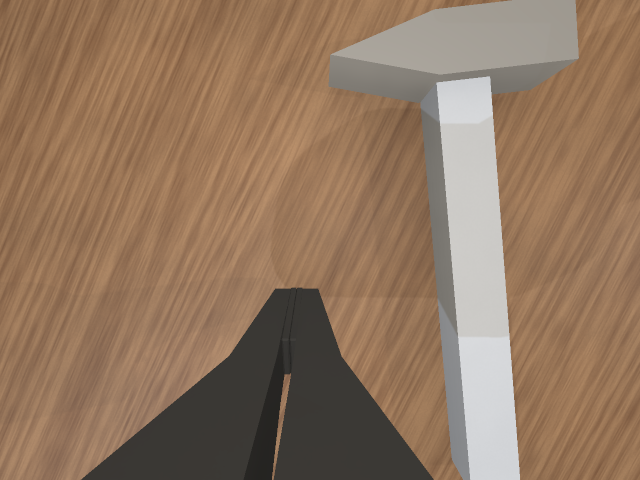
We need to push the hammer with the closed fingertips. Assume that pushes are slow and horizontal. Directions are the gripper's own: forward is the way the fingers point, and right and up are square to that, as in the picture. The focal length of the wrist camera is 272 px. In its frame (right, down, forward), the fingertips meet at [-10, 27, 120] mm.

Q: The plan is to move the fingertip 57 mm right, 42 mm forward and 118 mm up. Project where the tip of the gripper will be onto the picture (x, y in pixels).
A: [435, 5]

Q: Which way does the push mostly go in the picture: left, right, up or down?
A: up

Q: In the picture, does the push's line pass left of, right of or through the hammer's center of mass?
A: Left of it

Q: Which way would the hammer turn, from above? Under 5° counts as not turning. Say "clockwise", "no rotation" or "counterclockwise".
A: clockwise
